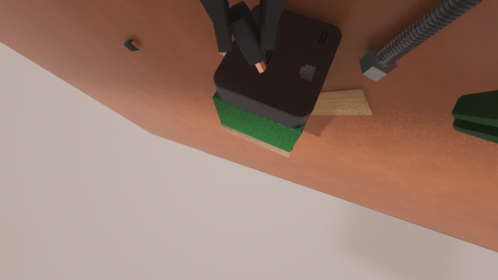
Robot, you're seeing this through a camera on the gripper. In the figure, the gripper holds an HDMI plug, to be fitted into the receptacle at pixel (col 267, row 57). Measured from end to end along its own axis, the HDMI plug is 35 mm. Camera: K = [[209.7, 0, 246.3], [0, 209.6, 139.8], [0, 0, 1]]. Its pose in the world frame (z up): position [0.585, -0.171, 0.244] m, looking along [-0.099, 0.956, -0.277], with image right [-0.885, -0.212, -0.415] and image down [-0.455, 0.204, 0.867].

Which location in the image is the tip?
(262, 64)
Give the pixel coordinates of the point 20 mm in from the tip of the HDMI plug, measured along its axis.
(249, 37)
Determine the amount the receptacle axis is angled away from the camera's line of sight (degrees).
39.9°
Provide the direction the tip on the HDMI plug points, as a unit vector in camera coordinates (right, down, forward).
[0.43, 0.45, 0.78]
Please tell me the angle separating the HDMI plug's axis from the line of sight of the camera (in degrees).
52.2°
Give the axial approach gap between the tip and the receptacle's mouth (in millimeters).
30.4 mm
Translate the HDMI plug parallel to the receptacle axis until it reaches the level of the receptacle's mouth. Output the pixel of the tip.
(260, 90)
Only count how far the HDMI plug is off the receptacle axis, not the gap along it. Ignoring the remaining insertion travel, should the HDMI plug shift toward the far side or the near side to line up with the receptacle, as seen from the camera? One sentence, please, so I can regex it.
It should shift toward the far side.
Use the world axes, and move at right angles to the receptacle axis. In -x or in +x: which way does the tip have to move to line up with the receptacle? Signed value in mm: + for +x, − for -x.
6.8
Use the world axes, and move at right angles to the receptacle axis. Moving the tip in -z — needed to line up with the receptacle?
Yes
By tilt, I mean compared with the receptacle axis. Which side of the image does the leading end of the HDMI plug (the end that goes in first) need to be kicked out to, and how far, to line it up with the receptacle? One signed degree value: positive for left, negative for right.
25.4°
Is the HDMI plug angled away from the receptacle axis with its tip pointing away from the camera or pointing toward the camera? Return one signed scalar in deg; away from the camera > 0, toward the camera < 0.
-8.7
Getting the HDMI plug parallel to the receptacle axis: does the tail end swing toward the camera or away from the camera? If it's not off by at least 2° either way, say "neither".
Toward
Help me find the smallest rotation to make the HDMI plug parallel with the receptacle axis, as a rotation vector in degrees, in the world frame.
[0, 0, -27]
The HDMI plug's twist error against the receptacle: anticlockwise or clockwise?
The twist error is anticlockwise.
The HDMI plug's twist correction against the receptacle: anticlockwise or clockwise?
The twist correction is clockwise.
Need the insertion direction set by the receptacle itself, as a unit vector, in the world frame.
[-0.25, 0.97, 0.00]
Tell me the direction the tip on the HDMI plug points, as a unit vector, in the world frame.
[-0.66, 0.75, -0.01]
